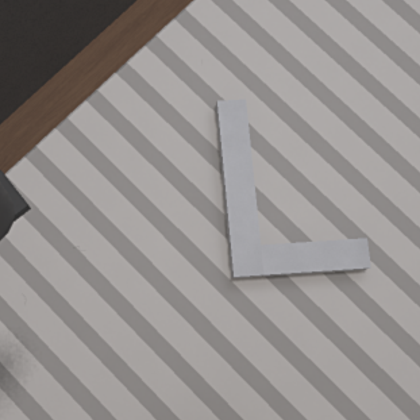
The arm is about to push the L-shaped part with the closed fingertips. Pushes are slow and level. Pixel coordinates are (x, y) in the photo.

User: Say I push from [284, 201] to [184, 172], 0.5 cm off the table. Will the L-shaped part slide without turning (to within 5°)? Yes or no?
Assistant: No
